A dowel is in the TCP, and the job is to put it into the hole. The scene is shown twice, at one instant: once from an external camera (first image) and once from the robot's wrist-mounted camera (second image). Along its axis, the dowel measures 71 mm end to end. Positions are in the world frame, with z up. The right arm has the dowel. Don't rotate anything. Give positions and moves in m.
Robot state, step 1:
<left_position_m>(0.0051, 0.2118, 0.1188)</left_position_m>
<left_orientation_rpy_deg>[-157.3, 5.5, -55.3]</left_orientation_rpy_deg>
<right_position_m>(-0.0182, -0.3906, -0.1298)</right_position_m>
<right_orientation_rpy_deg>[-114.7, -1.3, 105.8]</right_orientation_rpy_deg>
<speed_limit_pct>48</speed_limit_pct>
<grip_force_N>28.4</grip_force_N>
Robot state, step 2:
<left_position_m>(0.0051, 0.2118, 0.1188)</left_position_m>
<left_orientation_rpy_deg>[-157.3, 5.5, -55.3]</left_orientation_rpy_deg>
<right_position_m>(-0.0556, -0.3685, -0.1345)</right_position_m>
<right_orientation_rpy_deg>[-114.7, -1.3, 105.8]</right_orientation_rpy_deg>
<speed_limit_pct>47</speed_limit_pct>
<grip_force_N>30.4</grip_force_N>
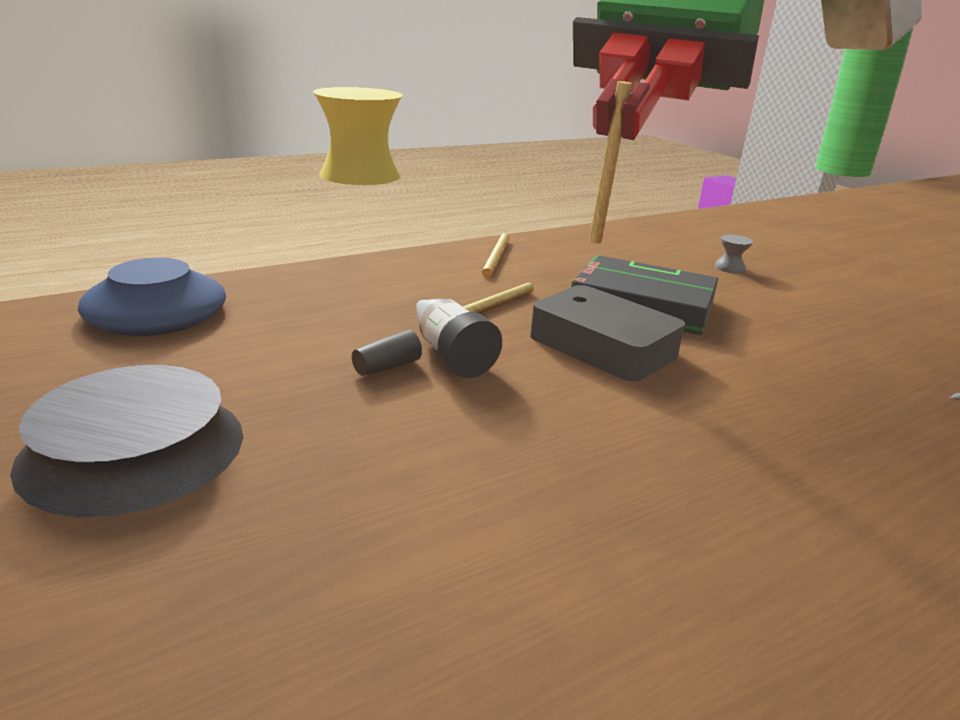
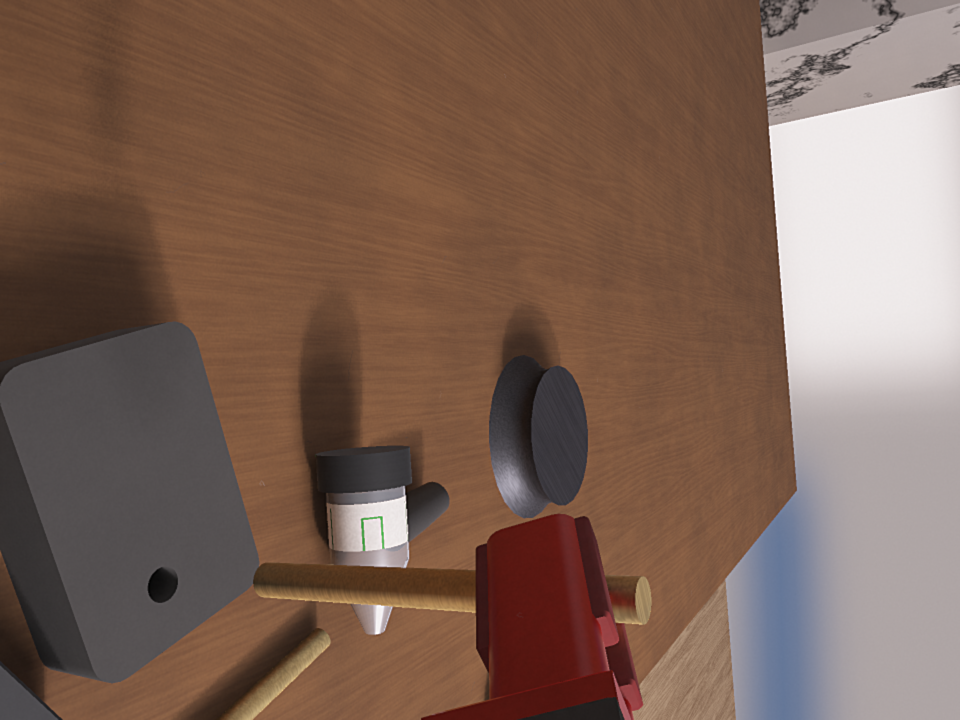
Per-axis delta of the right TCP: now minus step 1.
(-0.0374, 0.0221, -0.0047)
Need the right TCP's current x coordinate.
-0.0556 m
